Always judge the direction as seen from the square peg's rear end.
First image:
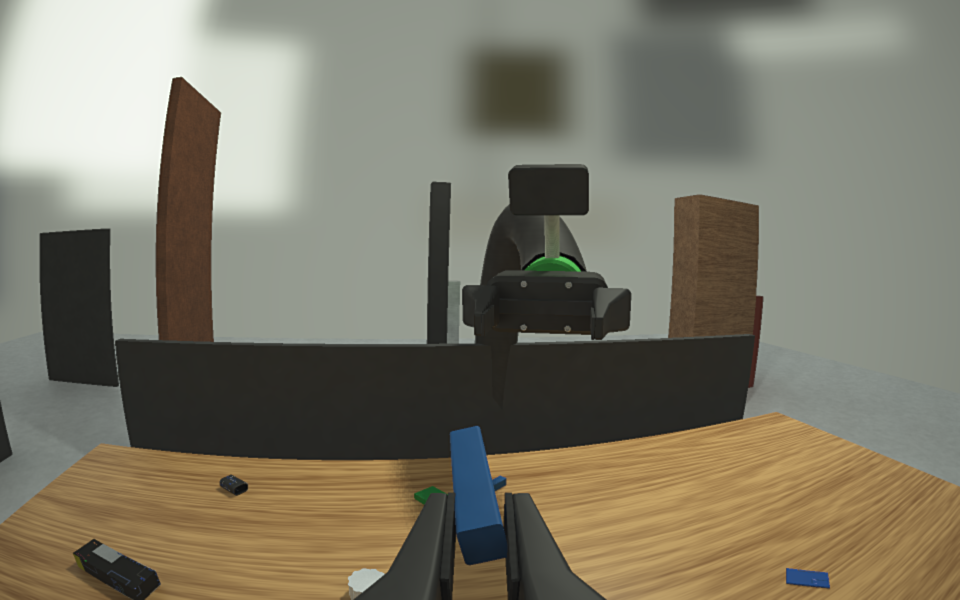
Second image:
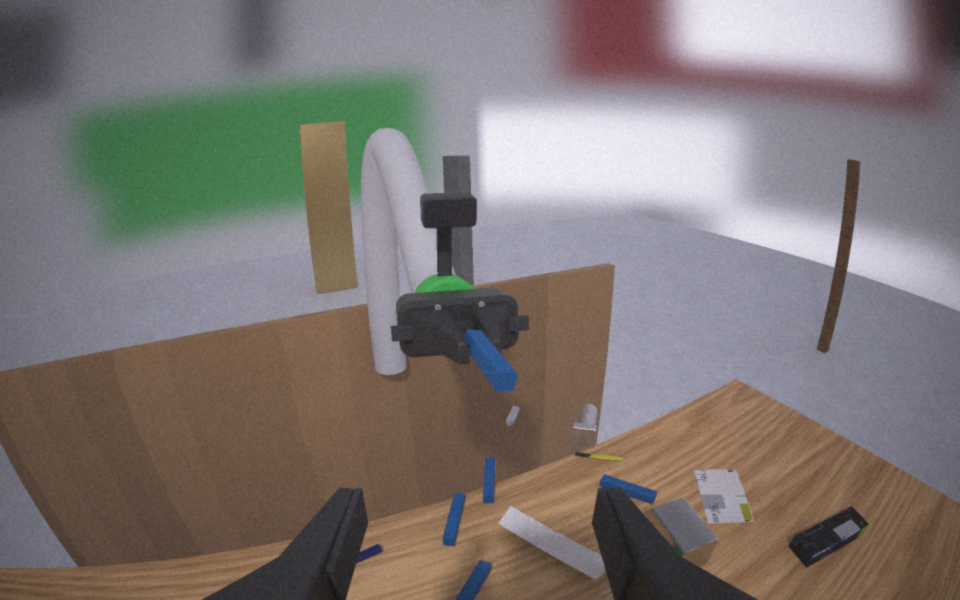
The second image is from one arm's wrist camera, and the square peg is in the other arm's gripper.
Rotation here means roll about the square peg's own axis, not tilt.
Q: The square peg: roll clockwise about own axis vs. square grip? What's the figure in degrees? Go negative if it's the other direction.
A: -12
